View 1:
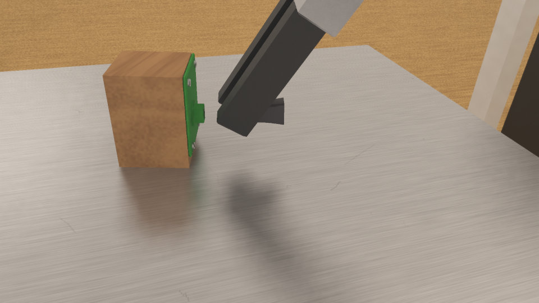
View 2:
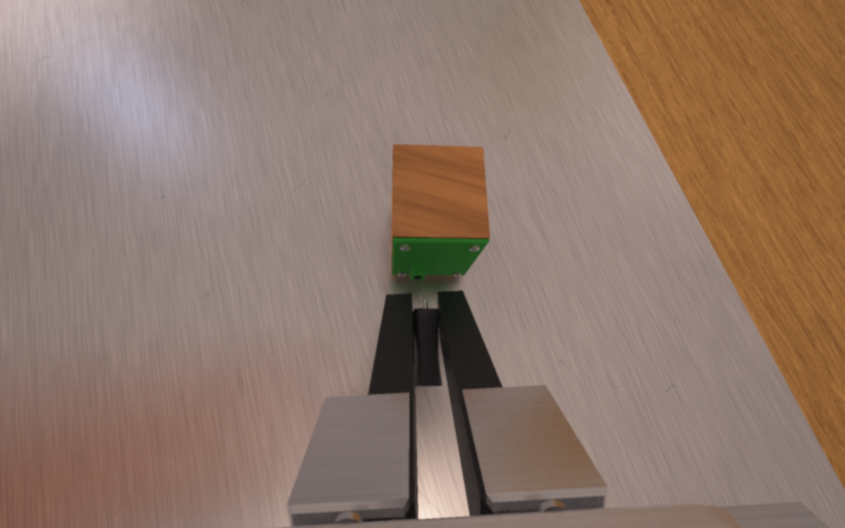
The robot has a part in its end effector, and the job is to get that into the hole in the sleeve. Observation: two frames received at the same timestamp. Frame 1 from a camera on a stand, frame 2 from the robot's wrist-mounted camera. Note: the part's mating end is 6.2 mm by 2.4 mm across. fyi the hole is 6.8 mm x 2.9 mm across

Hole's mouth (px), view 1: [204, 113]
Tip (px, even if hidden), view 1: [222, 111]
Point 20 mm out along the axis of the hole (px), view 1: [235, 114]
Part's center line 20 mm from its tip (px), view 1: [253, 111]
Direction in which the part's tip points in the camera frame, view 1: [-1.00, 0.01, -0.02]
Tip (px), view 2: [425, 300]
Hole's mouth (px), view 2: [417, 277]
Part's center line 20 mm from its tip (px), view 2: [426, 342]
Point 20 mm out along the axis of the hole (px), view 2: [418, 317]
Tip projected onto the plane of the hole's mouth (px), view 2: [424, 277]
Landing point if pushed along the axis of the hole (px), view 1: [204, 111]

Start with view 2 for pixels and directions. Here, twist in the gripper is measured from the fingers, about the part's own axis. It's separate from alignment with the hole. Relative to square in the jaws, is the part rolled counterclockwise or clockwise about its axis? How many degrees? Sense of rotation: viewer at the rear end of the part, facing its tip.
Can't tell exactly from this view: somewhere between 21 degrees clockwise and 8 degrees counterclockwise. I'd look again from closer, or from another side.

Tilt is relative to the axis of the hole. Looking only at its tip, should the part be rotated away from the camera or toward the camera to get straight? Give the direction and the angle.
Toward the camera, 2°

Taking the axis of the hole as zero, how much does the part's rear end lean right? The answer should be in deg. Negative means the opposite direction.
0

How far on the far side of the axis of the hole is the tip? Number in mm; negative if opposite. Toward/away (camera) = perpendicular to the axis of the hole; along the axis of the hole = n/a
0.6

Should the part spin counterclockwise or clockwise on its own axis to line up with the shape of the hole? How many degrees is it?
Unclear from this view: somewhere between 10 degrees clockwise and 19 degrees counterclockwise. I'd look again from closer, or from another side.
